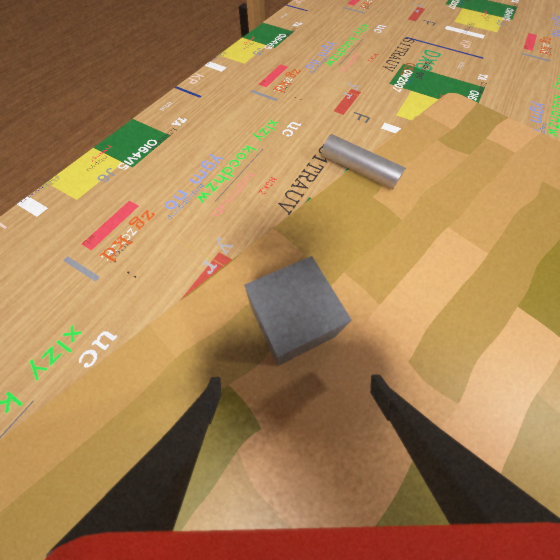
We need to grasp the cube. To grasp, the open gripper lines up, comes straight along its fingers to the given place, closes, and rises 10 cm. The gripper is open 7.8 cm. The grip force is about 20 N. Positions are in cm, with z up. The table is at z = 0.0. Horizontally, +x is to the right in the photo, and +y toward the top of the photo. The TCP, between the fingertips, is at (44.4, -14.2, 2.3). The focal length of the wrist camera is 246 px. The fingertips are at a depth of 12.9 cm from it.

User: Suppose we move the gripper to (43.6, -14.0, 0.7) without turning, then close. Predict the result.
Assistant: The fingers miss it, and close on air.
